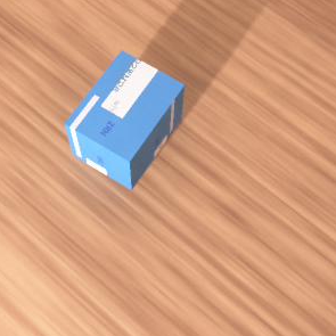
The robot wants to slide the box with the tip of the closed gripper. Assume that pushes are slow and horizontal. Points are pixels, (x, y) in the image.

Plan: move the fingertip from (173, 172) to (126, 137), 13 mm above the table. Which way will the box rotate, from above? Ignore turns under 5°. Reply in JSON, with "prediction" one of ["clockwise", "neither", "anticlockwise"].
{"prediction": "clockwise"}
